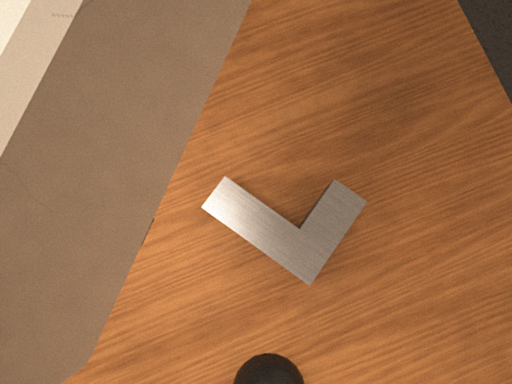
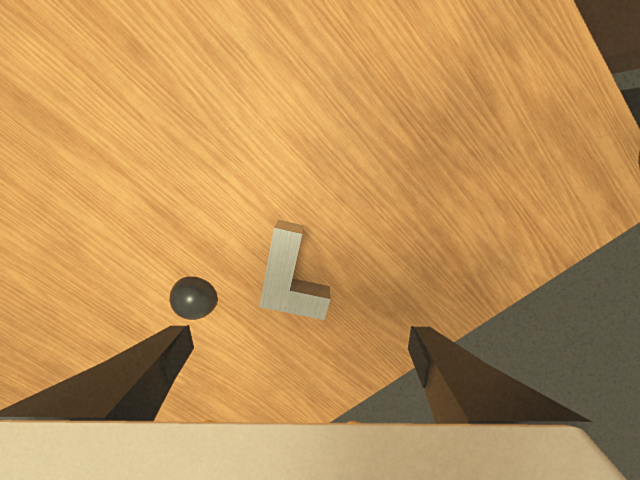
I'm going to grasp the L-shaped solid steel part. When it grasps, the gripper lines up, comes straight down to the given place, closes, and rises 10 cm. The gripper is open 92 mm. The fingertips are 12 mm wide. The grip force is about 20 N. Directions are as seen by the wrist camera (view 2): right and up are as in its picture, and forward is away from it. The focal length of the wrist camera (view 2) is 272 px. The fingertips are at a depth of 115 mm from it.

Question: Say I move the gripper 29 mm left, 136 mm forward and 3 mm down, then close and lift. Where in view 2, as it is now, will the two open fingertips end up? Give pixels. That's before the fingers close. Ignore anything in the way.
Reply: (229, 287) and (329, 288)

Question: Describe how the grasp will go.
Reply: The fingers miss it, and close on air.
